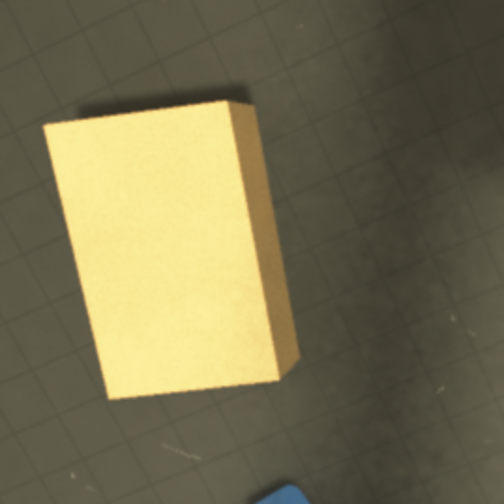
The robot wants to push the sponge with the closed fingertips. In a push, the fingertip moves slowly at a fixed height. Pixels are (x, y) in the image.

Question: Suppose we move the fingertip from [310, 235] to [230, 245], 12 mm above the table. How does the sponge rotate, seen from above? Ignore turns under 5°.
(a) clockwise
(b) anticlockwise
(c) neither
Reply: c
